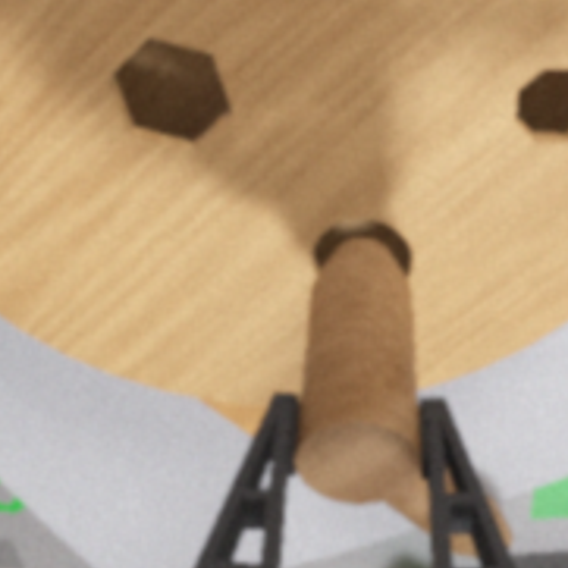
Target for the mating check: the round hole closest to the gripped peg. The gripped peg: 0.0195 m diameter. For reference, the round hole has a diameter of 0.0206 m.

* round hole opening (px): [362, 261]
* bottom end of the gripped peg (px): [362, 261]
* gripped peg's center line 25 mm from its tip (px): [360, 343]
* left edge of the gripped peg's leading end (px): [332, 260]
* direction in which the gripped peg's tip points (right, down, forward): [-0.04, -0.45, 0.89]
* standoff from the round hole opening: 0.7 mm
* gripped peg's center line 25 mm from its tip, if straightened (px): [360, 343]
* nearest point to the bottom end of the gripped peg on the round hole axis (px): [362, 263]

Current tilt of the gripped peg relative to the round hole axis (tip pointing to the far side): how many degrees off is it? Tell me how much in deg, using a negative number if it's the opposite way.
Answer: 0
